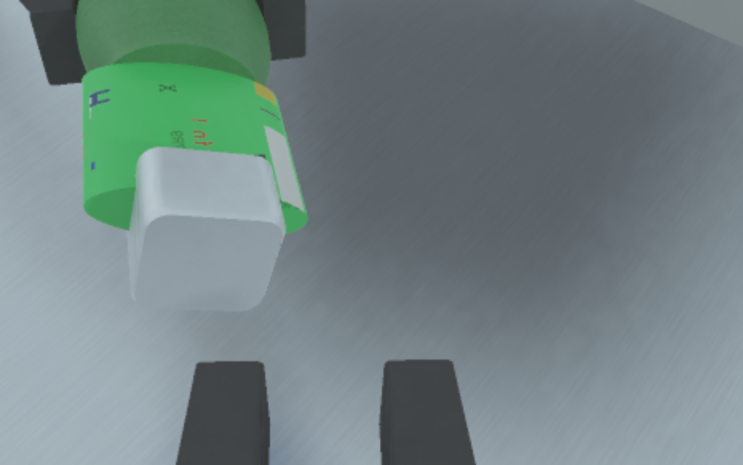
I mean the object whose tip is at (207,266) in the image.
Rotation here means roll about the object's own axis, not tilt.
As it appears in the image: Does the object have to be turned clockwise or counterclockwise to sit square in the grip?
Counterclockwise
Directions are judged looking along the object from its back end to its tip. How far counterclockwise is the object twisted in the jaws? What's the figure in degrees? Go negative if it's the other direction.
16
